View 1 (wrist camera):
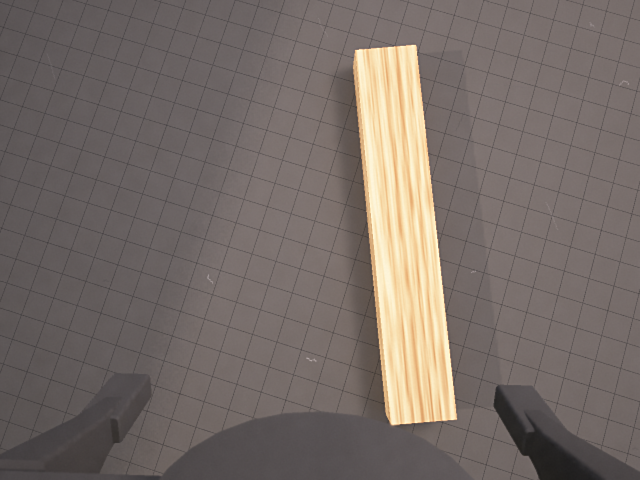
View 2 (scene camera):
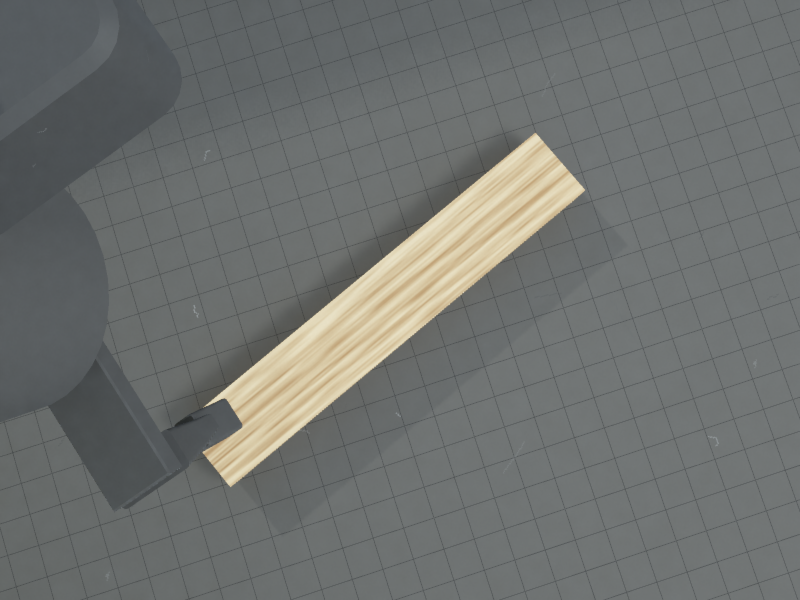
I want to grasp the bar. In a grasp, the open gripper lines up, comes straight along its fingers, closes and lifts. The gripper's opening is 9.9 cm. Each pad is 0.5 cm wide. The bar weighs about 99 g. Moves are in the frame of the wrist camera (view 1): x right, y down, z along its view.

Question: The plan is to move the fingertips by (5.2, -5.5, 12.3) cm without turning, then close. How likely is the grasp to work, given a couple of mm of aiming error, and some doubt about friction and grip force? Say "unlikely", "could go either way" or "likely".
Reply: unlikely

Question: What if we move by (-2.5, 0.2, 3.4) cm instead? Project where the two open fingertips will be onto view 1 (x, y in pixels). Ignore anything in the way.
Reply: (120, 361) and (389, 369)

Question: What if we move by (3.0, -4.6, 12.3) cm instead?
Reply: (286, 233) and (460, 238)

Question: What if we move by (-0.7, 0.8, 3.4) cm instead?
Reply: (166, 375) and (437, 384)
